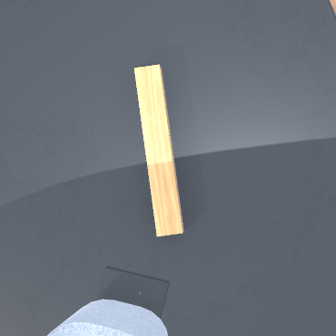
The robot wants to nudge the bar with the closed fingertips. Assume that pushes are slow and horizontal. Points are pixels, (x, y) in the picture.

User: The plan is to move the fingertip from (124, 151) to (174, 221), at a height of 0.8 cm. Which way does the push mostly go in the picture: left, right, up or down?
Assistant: down

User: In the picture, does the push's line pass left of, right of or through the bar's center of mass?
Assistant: Left of it

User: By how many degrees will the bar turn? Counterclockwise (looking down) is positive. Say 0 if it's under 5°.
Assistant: 15
